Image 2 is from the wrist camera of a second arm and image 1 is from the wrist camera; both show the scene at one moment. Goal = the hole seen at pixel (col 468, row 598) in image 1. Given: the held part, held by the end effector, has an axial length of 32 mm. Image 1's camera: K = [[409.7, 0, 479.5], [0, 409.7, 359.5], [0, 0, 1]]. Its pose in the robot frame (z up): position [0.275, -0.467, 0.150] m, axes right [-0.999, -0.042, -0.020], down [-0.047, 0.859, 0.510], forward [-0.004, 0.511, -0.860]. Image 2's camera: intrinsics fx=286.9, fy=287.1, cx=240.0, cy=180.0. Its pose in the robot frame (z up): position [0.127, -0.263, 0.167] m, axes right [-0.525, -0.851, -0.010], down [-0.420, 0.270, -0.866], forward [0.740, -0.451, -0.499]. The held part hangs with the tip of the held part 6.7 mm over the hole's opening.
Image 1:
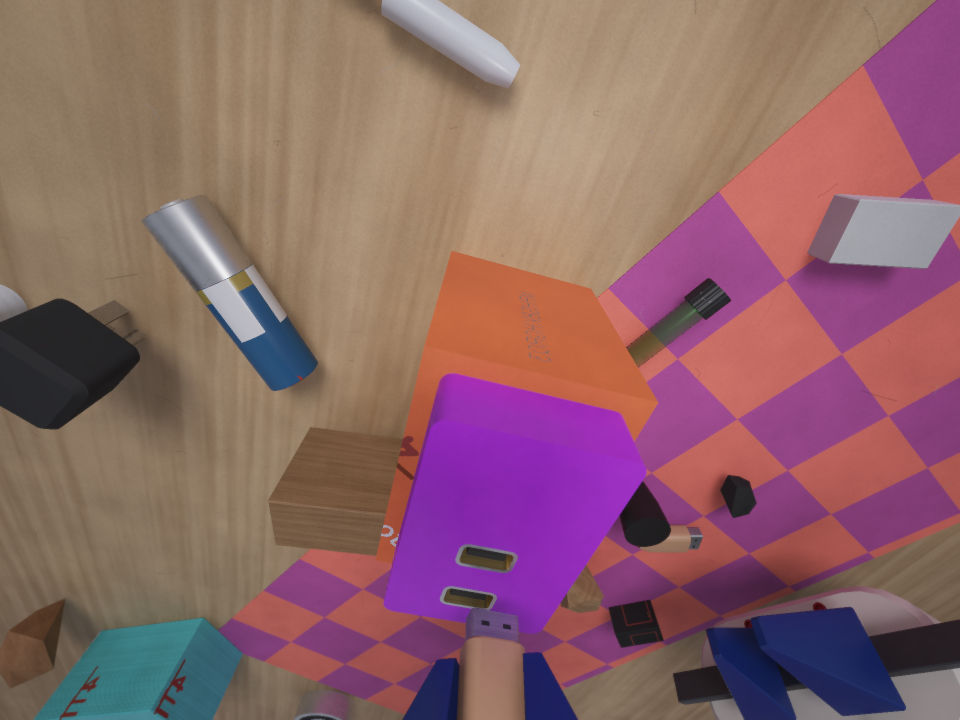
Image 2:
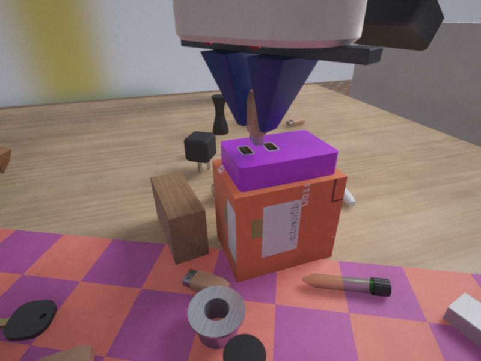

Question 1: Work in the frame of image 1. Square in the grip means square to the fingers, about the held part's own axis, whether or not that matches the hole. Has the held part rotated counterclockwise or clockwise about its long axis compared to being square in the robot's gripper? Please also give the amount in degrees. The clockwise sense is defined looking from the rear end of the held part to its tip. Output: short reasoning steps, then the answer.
Across its tip, its midline runs from (468, 613) to (515, 621)
Square in the fingers, that would run from (467, 619) to (516, 615)
So it's rolled about 27° clockwise
Answer: 27° clockwise
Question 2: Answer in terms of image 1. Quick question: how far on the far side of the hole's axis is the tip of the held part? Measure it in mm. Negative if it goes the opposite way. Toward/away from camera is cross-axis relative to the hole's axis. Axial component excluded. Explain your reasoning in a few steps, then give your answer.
Image 1: tip at (492, 617), hole at (468, 598)
Image 2: tip at (256, 142), hole at (245, 150)
Let g be the gap along the axis, d the offset away from image 1's camera, and s the offset to the right in image 1
s ≈ 6.1 mm
In image 1 it looks 3.7 mm out along the axis: 0.87 g + 0.49 d - 0.01 s = 3.7
In image 2 it looks 6.9 mm across the axis (right is positive): -0.83 d + 0.56 s = 6.9
Solving: g = 6.7 mm, d = -4.2 mm
Answer: -4.2
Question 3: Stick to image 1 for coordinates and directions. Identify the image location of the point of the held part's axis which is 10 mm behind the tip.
(492, 664)
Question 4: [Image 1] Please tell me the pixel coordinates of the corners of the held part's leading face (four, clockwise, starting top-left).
(471, 606), (519, 614), (511, 627), (464, 619)
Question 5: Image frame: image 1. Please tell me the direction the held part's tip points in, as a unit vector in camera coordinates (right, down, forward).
[0.01, -0.51, 0.86]
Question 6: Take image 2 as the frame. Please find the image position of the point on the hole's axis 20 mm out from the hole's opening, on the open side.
(245, 121)
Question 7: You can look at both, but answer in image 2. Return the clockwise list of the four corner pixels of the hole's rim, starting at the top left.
(237, 147), (247, 146), (253, 153), (243, 154)
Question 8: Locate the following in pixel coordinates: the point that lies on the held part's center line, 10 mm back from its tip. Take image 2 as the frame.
(256, 127)
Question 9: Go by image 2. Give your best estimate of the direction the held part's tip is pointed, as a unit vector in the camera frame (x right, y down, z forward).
[0.01, 0.86, 0.50]
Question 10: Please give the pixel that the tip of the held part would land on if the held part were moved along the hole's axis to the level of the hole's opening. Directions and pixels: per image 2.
(256, 151)
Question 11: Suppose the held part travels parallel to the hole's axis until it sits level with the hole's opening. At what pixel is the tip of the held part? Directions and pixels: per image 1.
(491, 590)
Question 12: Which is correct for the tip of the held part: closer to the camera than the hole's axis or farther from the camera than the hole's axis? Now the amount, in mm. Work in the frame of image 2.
2.6 mm closer
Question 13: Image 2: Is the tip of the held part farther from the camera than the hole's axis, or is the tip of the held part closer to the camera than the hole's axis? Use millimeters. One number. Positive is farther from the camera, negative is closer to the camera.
-2.6
